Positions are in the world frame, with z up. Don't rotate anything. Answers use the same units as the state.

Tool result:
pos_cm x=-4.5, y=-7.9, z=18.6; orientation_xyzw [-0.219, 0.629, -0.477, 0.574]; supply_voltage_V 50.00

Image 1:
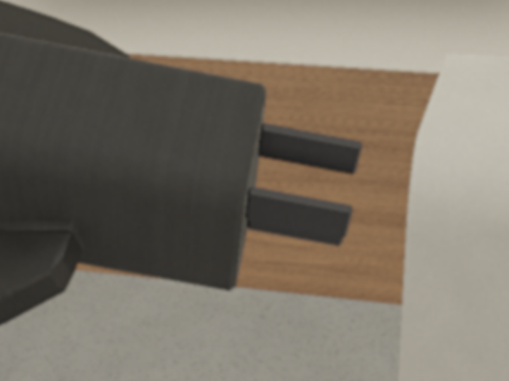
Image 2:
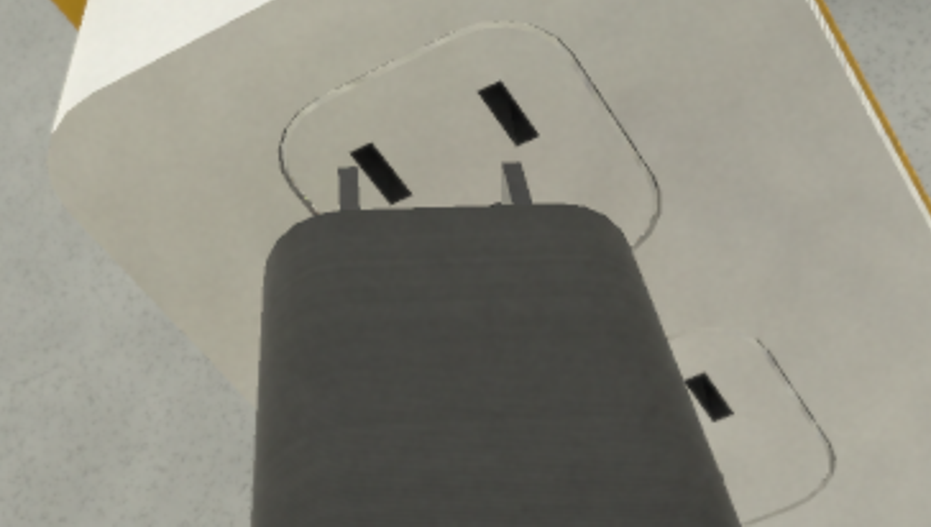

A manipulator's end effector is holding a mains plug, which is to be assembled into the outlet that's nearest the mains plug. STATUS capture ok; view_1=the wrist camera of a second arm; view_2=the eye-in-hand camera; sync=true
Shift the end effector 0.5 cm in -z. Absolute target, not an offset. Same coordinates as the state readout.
x=-4.5, y=-7.9, z=18.1
